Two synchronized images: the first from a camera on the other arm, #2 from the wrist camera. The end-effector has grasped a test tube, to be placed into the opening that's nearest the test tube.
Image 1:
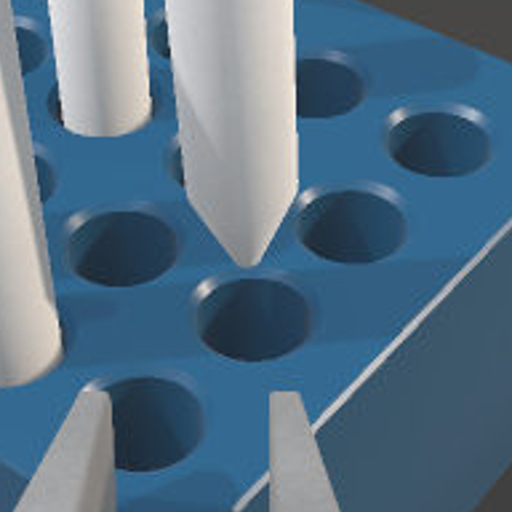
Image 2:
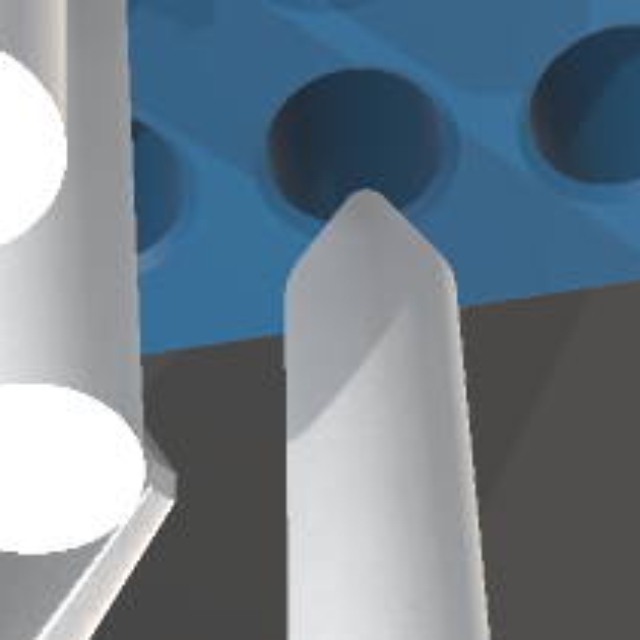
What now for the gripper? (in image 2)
Tilt the test tube's back end 3.6° to the right, pivoting on its tip. Move the test tube 1 mm further from the camera. Then slide it straight in.
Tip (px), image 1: (246, 257)
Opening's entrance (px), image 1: (253, 312)
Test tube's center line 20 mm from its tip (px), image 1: (238, 129)
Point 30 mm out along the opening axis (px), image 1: (253, 117)
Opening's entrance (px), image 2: (356, 156)
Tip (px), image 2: (365, 206)
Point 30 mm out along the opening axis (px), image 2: (393, 389)
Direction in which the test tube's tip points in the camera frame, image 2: [-0.01, -0.75, 0.66]
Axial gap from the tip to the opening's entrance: 9 mm
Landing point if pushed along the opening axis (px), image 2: (355, 145)
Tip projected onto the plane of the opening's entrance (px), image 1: (247, 308)
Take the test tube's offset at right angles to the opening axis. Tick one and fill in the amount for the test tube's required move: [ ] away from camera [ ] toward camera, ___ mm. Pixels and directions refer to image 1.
Toward camera, 1 mm
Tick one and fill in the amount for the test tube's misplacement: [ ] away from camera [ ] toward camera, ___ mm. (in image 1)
Away from camera, 1 mm
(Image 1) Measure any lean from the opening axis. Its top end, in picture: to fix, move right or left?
right
